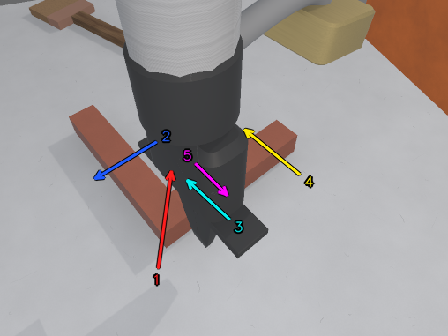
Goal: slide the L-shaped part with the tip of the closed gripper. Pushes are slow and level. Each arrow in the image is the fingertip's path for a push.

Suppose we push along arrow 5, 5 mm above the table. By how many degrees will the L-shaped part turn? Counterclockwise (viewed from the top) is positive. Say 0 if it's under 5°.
-8
